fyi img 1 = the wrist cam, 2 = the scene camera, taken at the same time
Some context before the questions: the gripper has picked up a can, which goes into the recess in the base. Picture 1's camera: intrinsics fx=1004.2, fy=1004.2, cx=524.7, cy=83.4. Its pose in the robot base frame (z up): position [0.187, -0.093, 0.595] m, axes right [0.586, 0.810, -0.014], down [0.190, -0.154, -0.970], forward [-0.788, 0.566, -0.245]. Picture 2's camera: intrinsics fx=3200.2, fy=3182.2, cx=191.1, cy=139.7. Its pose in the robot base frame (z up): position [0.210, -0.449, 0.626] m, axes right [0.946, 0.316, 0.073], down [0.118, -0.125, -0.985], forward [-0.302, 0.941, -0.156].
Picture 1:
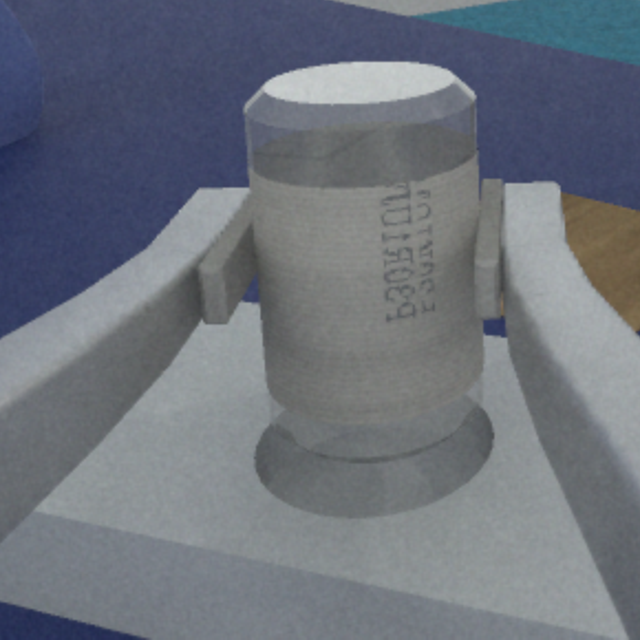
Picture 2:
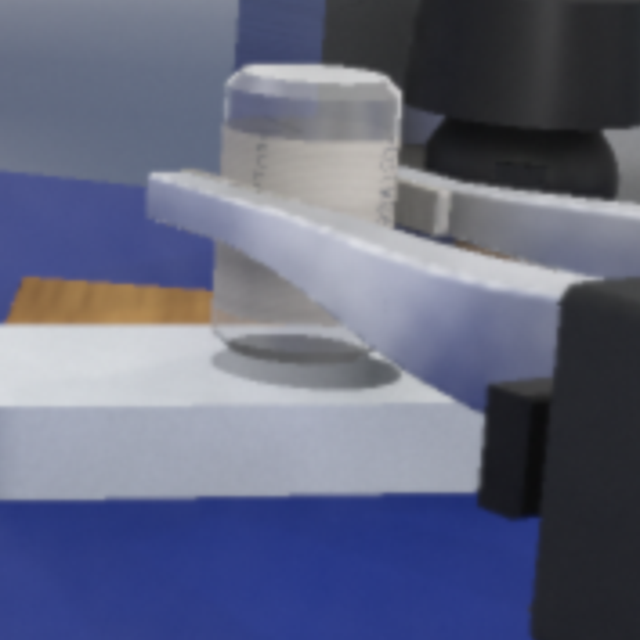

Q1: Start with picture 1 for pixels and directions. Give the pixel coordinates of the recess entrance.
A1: (376, 440)
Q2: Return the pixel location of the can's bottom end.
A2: (379, 411)
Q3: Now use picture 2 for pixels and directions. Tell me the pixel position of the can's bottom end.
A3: (296, 348)
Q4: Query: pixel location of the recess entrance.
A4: (306, 366)
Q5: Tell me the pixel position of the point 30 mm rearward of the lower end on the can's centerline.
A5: (311, 126)
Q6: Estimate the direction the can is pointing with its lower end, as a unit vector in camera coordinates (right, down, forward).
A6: [-0.06, 0.99, 0.14]
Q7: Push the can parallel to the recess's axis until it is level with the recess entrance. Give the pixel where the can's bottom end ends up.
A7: (295, 362)
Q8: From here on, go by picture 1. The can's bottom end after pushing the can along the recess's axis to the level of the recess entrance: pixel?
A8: (380, 427)
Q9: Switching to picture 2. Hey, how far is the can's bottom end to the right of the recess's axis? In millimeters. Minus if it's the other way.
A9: -1.4
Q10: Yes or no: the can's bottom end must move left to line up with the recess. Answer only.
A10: no
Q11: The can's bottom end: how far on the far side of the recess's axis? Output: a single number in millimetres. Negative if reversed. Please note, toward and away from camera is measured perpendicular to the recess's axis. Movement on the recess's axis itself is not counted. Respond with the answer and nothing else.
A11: +1.9
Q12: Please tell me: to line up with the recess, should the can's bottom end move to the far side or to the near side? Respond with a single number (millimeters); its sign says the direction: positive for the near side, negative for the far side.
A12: +1.9
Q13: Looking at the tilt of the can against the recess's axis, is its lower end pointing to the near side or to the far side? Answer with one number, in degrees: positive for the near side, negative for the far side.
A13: +1
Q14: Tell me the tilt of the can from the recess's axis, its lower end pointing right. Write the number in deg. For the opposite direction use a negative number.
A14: +1
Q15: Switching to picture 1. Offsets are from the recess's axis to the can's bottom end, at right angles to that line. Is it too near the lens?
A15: No
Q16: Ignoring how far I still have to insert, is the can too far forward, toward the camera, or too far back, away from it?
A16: It's too far back.
